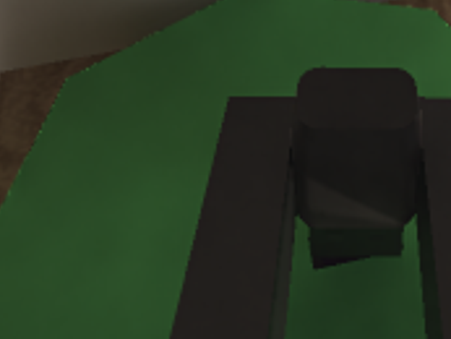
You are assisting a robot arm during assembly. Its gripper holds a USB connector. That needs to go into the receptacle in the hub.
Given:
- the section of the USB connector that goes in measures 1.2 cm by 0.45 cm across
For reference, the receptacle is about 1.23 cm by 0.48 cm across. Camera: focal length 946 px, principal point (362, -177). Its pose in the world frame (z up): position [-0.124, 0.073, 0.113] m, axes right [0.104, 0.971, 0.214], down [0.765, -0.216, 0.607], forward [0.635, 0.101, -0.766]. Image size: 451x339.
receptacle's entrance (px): (355, 242)
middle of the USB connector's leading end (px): (355, 240)
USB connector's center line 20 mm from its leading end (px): (356, 164)
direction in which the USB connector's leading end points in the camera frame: [-0.01, 0.75, 0.66]

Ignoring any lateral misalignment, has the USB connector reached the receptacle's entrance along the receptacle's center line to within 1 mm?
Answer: yes
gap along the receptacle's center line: 0.4 mm
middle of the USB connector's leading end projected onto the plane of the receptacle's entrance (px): (356, 242)
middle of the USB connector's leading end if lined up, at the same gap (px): (355, 241)
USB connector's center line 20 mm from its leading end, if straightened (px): (351, 156)

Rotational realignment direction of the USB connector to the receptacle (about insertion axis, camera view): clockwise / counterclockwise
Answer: counterclockwise

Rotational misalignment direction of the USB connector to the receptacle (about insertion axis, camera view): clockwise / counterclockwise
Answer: clockwise

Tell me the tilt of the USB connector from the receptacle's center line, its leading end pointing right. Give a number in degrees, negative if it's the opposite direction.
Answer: -1

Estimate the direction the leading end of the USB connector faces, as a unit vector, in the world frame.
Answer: [0.99, -0.10, -0.06]

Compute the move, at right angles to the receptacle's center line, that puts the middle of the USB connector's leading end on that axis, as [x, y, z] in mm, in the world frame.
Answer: [0.0, -0.1, 0.0]

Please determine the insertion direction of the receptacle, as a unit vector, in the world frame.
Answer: [1.00, -0.09, 0.00]

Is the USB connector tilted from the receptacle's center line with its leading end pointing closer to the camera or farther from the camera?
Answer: farther

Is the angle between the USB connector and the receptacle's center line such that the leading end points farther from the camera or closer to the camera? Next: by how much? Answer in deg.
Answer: 3° farther

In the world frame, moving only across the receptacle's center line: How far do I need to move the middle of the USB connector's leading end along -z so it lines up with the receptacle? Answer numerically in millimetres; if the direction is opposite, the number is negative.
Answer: 0.0

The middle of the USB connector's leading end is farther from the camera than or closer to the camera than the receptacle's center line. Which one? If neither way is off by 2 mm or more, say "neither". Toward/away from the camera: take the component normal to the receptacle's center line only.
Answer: neither

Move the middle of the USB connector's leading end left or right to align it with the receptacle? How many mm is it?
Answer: 0.0 mm
